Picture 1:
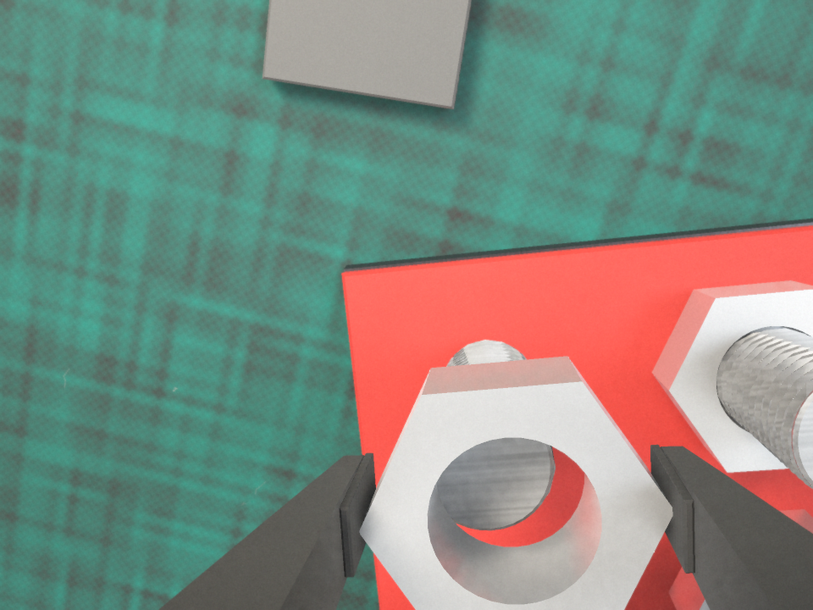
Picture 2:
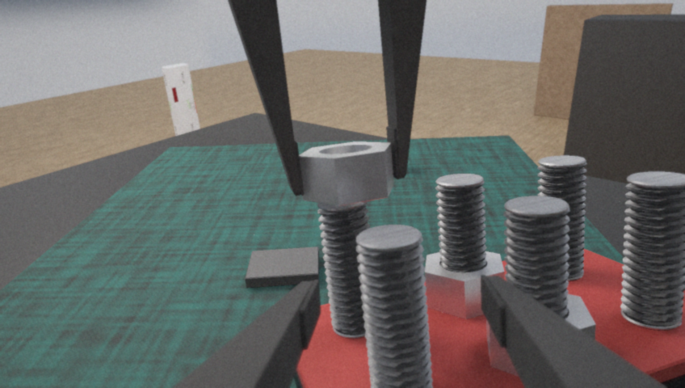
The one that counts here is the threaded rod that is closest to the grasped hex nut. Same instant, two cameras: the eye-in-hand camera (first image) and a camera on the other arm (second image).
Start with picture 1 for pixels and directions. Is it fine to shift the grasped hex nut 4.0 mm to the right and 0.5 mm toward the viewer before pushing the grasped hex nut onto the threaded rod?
Not yet. That move goes the wrong way. Move the grasped hex nut 4.0 mm to the left and 0.5 mm toward the viewer. Then push it straight on.
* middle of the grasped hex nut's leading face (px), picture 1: (509, 476)
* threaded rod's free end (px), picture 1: (485, 466)
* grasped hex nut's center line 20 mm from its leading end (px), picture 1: (513, 520)
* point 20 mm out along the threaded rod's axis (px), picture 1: (483, 508)
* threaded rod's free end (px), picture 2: (341, 200)
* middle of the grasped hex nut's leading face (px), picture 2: (349, 192)
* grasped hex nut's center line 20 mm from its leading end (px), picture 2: (345, 150)
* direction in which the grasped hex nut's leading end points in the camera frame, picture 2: [0.10, 0.96, 0.25]
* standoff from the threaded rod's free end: 3.2 mm
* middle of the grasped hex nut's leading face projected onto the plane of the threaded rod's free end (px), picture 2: (350, 199)
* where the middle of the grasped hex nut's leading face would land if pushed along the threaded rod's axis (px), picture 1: (509, 470)
